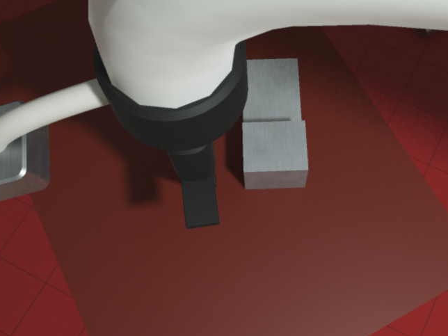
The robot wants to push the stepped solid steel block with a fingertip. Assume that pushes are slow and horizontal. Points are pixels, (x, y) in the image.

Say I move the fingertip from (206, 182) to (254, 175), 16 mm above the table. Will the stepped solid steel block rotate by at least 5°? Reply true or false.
true
